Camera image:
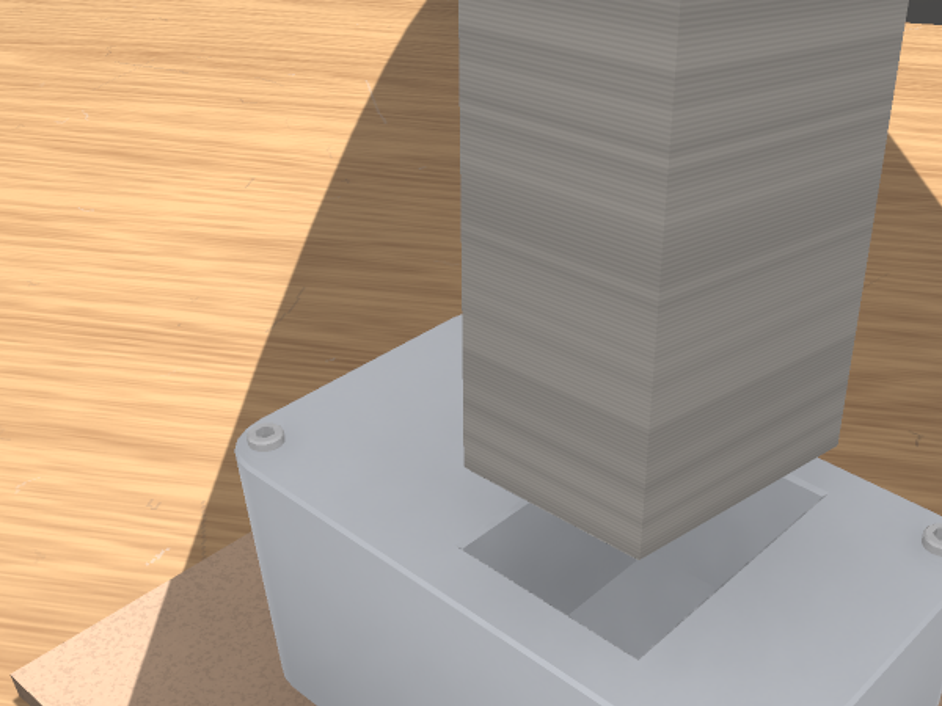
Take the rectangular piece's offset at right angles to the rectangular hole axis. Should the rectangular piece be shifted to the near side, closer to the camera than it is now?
No
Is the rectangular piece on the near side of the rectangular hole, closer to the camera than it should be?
Yes
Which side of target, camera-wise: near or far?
Near.
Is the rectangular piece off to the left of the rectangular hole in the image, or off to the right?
It's off to the right.
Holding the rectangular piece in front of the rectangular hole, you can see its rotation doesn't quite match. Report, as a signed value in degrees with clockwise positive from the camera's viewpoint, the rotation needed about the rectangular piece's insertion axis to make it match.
-2 degrees
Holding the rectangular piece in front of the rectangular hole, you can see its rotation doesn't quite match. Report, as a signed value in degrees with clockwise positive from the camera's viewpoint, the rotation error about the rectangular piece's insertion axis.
+2 degrees
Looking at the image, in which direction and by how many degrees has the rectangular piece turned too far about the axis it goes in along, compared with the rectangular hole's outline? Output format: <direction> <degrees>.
clockwise 2
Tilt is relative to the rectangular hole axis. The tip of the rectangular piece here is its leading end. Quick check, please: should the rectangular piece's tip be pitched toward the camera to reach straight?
No
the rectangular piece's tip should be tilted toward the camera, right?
no
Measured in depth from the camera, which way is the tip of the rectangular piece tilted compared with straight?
Toward the camera
